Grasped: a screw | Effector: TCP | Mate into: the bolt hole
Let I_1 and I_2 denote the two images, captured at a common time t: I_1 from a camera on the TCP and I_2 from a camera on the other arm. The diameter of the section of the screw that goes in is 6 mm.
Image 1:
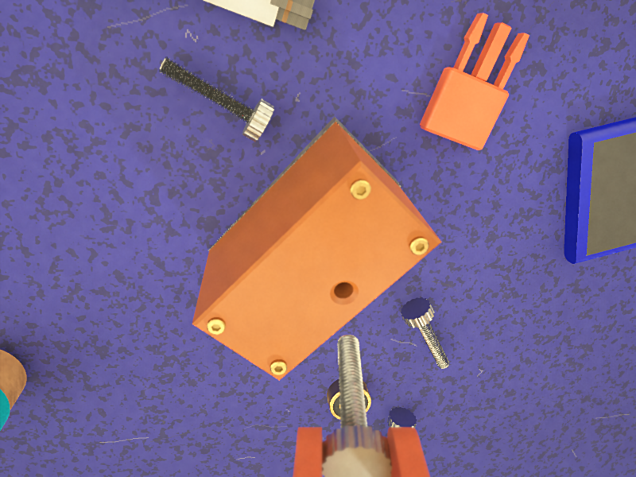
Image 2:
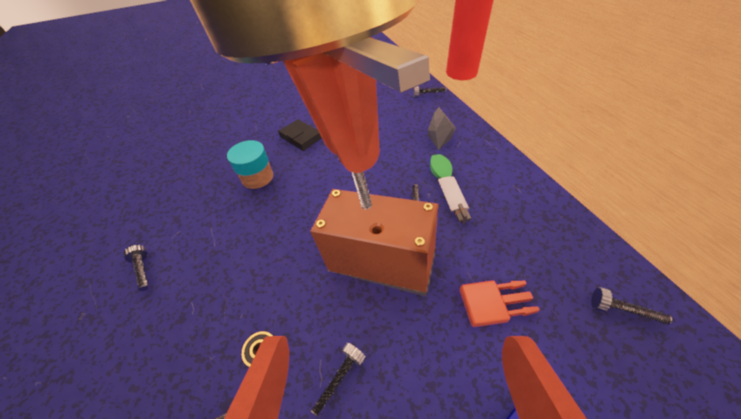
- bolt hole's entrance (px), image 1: (344, 292)
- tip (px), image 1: (348, 342)
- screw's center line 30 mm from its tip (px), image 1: (354, 434)
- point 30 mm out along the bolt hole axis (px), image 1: (362, 358)
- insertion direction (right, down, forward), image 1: [-0.10, -0.45, 0.89]
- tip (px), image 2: (366, 206)
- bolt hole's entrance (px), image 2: (376, 228)
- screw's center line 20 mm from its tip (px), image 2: (359, 177)
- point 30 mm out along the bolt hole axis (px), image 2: (370, 194)
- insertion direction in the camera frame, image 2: [0.12, 0.65, 0.75]
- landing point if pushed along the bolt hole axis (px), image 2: (371, 228)
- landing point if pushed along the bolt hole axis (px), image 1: (337, 300)
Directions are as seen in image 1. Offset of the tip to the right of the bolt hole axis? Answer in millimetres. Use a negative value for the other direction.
-2.7
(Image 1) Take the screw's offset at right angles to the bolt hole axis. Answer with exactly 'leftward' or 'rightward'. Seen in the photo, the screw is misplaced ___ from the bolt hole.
leftward
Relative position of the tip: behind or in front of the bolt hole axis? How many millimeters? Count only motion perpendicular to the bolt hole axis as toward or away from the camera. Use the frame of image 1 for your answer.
behind, 2.0 mm
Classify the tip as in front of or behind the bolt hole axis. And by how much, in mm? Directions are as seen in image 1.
behind, 2.0 mm
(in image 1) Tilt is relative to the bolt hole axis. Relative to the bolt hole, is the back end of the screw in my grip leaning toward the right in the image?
No
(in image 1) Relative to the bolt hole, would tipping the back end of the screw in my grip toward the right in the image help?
Yes
